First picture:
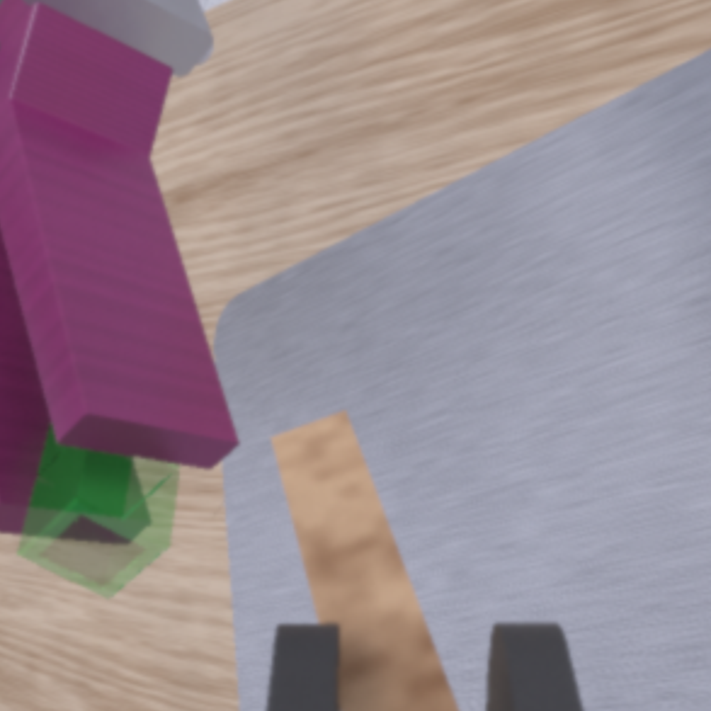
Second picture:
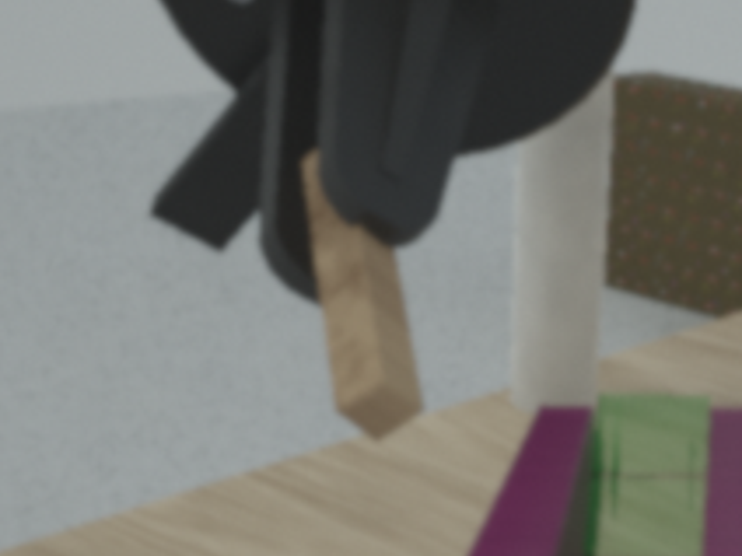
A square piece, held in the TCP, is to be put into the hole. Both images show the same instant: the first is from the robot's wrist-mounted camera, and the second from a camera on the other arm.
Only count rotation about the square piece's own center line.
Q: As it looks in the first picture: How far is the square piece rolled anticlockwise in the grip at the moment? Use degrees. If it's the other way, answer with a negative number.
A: 17
